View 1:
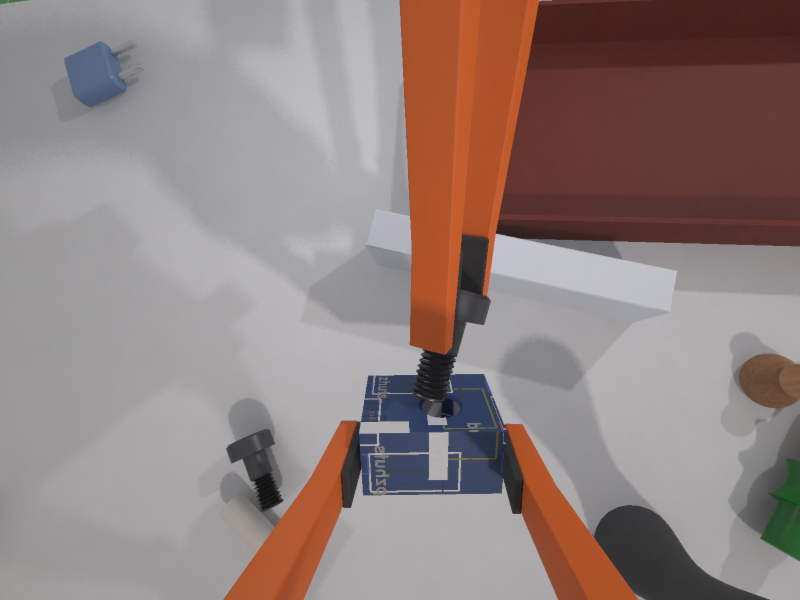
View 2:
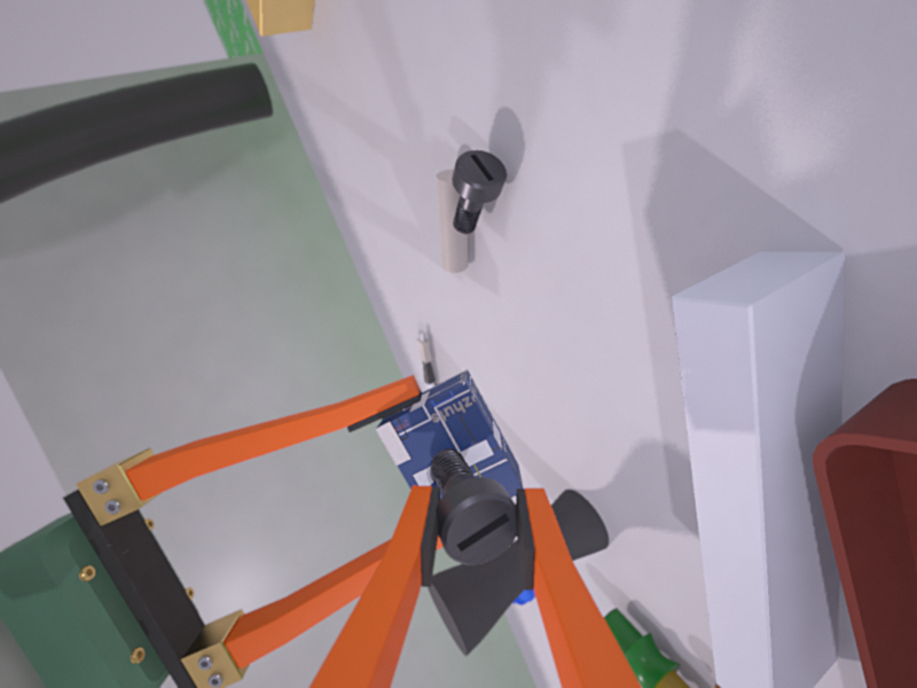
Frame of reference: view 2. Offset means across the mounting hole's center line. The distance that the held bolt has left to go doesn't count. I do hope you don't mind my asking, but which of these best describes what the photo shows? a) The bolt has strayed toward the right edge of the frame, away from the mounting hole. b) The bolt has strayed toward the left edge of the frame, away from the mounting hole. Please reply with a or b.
b

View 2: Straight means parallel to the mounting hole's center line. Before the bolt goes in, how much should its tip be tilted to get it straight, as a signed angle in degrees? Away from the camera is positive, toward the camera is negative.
+5°

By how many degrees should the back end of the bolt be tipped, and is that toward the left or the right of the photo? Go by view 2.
20°, toward the left.

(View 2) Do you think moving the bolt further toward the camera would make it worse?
Yes
